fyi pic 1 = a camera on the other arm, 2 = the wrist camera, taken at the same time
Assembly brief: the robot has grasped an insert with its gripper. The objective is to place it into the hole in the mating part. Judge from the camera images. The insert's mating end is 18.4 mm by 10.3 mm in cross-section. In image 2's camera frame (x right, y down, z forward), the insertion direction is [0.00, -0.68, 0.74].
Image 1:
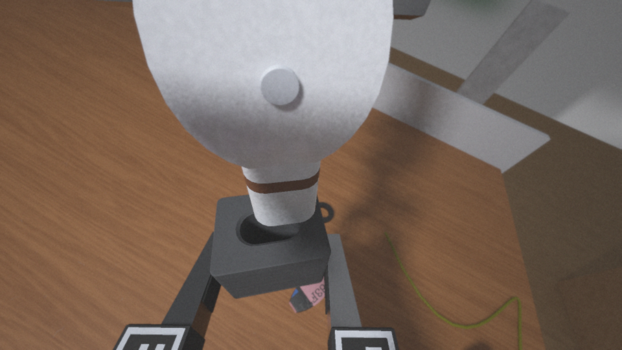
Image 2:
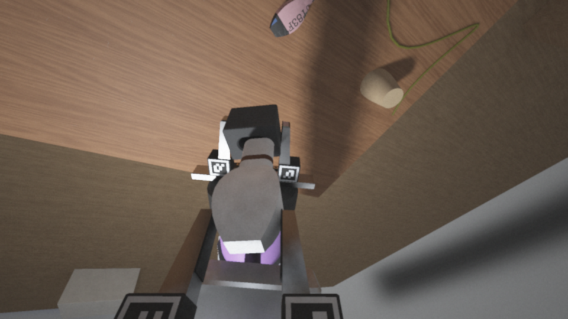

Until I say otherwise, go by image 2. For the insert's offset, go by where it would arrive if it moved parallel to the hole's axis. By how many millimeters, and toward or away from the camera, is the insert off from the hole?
3.4 mm toward the camera.
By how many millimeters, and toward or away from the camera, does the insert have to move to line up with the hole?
3.4 mm away from the camera.
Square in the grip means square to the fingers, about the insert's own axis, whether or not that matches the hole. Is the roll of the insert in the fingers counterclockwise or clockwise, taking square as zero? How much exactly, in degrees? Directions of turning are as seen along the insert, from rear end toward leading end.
Counterclockwise, 7 degrees
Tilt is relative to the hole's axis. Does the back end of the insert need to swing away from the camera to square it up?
Yes
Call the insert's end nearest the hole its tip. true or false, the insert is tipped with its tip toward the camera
false
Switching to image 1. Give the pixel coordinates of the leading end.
(285, 210)
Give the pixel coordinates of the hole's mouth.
(270, 224)
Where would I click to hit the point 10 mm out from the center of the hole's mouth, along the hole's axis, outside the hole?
(266, 206)
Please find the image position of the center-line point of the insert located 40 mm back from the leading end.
(276, 82)
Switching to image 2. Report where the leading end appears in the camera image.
(259, 144)
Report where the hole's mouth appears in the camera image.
(252, 144)
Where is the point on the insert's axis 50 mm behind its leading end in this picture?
(249, 213)
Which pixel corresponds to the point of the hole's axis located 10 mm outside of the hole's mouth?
(250, 154)
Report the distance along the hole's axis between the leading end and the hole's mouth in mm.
3.8 mm
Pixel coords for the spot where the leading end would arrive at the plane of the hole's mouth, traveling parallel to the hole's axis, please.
(260, 141)
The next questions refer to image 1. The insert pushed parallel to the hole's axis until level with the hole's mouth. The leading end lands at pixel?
(285, 216)
